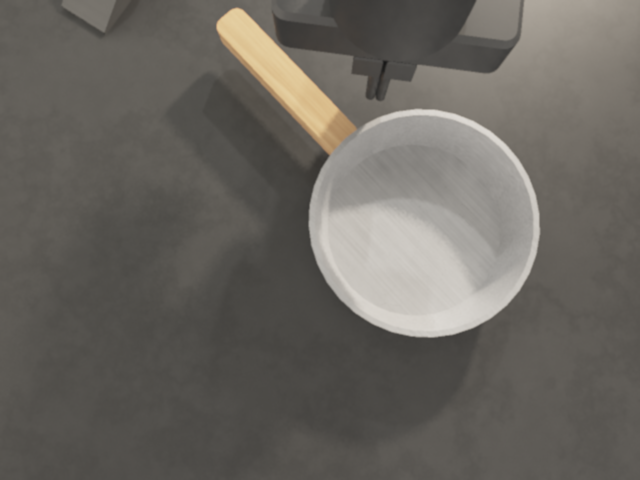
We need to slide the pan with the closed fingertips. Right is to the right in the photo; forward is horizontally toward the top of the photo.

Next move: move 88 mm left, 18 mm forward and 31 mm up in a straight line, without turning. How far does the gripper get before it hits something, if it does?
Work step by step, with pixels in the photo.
Path of the gripper's tip: (376, 84) to (236, 33)
Height above the table: 32 mm to 63 mm
Nothing is in the way.
Answer: All the way
